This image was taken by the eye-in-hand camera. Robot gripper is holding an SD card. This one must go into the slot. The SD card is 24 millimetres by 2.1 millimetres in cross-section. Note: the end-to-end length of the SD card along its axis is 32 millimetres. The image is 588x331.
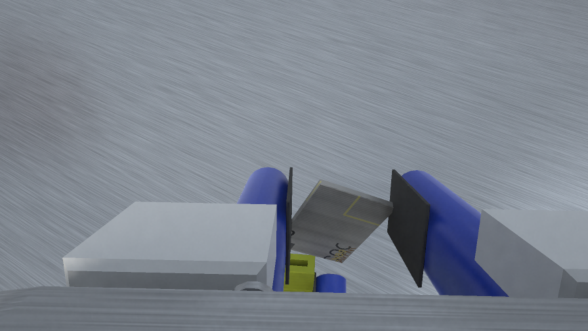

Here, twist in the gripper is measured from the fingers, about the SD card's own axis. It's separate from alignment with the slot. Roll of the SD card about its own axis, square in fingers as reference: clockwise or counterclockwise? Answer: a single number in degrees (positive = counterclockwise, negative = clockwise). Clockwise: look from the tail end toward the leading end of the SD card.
0
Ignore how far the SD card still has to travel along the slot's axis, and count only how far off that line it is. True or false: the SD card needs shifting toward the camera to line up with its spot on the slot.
False
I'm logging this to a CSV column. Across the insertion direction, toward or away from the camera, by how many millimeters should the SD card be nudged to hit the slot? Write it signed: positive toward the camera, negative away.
-10.3
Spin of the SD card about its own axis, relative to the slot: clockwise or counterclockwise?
counterclockwise
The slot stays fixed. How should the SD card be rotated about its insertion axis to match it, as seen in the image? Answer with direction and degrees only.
clockwise 3 degrees
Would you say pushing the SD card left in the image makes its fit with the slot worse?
No
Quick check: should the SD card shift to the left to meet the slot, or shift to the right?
It should shift to the left.
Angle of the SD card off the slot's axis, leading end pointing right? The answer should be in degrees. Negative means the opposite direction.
-23
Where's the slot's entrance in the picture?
(276, 261)
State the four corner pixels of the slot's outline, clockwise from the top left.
(246, 256), (307, 260), (307, 266), (245, 262)
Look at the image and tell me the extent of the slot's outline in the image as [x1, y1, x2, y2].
[245, 256, 307, 266]
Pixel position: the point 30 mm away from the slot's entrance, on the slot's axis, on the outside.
(275, 214)
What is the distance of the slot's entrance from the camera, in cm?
15.5 cm
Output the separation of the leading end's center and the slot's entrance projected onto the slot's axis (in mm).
23.5
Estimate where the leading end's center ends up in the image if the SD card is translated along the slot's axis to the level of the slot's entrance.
(306, 286)
